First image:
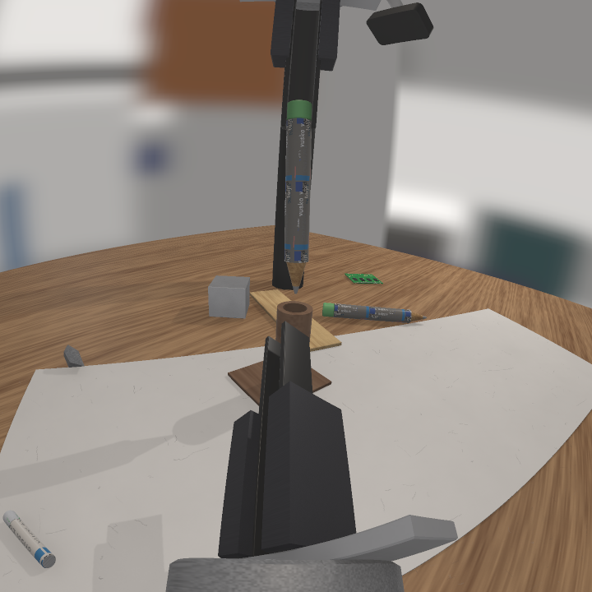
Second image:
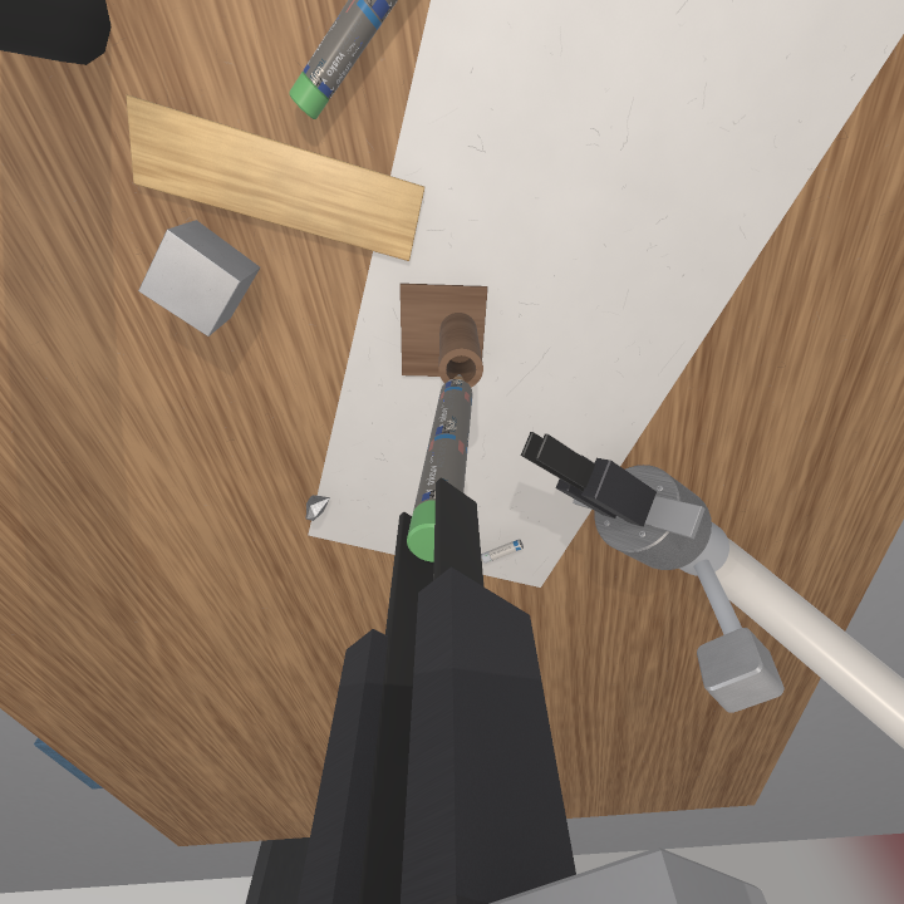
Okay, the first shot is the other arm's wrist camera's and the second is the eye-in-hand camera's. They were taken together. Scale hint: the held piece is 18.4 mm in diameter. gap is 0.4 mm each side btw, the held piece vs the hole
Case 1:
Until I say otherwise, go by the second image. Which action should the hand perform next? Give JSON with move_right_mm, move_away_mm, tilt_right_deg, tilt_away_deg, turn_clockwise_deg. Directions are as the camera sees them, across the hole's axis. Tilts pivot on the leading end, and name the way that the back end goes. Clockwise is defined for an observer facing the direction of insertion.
{"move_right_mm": 1.3, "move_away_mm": 1.2, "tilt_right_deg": 5, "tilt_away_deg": 1, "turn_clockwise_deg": 0}
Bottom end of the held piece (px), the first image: (295, 293)
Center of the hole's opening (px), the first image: (295, 307)
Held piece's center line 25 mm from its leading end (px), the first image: (296, 261)
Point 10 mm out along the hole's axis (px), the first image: (295, 295)
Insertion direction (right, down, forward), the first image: [-0.07, 0.93, 0.36]
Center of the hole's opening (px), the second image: (461, 369)
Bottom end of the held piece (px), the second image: (459, 375)
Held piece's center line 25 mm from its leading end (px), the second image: (456, 393)
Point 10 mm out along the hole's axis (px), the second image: (461, 376)
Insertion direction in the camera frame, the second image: [-0.01, -0.56, 0.83]
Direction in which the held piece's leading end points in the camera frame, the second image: [0.08, -0.54, 0.84]
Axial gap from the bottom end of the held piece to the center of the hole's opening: 11.1 mm
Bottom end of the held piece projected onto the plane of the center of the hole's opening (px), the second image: (458, 368)
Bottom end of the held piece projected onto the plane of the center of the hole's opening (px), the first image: (294, 306)
